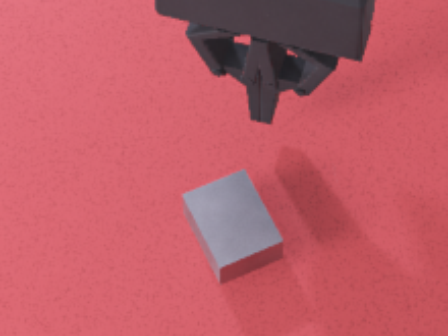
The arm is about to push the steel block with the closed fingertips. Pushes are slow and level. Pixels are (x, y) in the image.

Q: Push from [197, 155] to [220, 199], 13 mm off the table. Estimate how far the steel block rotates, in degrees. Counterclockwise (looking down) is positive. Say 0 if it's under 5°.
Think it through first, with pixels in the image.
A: In the image, it goes mostly down.
The center of mass is at [232, 226].
The push's line passes through the center of mass.
Pushing down, through the center of mass, slides it with almost no turn.
Answer: 0
